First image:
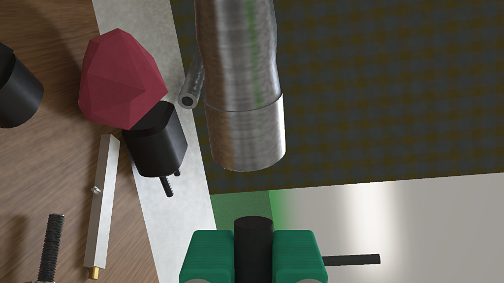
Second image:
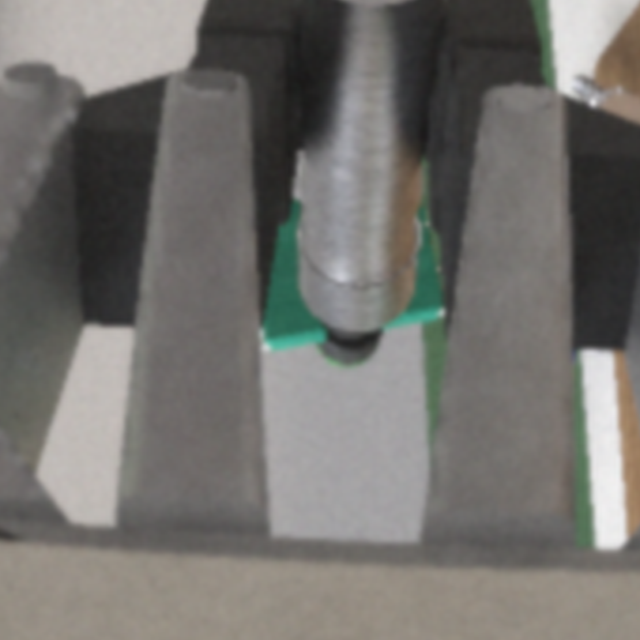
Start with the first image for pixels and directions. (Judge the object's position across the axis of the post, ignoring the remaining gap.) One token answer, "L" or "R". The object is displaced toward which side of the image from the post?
L
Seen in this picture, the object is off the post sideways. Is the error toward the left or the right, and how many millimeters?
Toward the left, 1.0 mm
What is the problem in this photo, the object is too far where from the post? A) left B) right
A
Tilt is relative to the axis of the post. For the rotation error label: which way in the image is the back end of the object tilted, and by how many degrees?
Left, 5°
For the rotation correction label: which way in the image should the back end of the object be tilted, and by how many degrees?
Right, 5°
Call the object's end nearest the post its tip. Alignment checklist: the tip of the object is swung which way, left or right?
right
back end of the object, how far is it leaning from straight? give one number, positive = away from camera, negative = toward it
-21°
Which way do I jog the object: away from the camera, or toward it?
away
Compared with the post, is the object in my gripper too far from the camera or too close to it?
It's too close to the camera.
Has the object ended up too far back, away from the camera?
No
